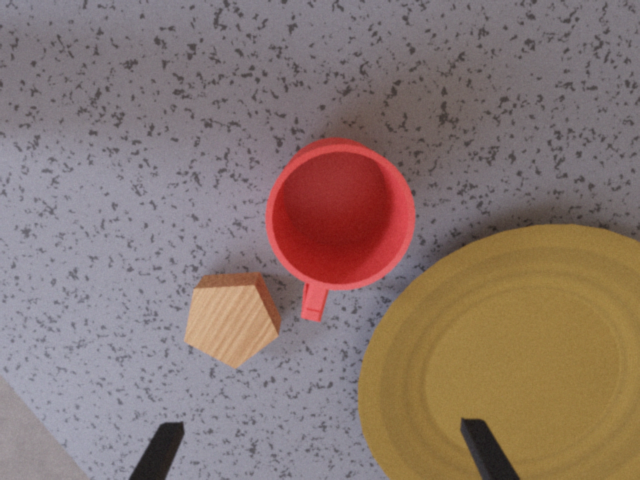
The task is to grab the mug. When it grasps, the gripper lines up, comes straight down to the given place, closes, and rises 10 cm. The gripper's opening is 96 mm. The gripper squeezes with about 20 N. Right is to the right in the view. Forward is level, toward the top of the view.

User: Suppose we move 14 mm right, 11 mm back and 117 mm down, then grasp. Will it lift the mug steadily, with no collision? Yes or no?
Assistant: Yes

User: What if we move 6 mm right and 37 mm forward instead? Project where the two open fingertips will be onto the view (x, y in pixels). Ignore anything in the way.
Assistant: (193, 330) and (490, 327)
